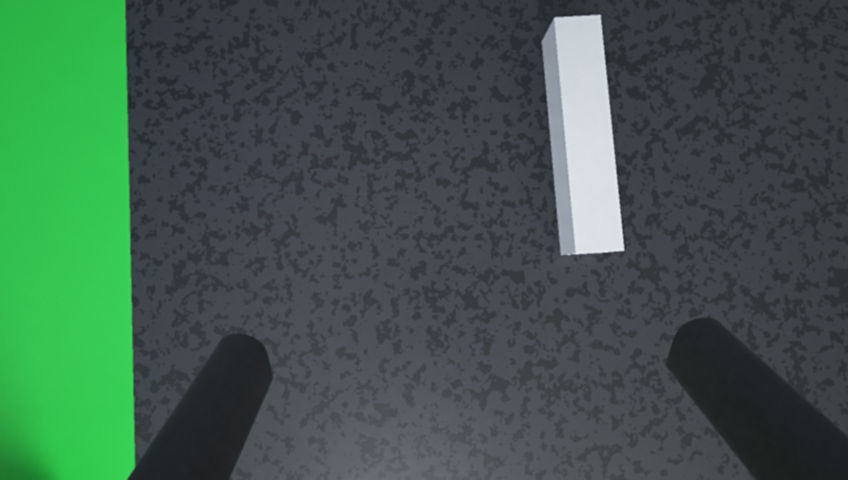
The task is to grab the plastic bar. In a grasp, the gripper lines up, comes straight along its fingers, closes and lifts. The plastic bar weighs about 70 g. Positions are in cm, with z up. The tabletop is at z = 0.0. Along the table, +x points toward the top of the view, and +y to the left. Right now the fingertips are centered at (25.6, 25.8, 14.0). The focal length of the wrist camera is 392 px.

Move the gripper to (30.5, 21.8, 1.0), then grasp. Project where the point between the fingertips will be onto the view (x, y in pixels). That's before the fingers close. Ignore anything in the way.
(509, 215)

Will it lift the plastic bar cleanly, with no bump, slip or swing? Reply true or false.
false

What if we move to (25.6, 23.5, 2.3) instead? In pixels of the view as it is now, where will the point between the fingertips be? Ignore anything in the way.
(486, 303)

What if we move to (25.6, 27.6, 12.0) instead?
(396, 337)

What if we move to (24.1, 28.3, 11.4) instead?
(373, 384)

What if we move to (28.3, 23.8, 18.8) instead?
(689, 203)

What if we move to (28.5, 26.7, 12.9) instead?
(428, 232)

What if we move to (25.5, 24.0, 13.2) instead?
(534, 350)

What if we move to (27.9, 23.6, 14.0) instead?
(559, 250)
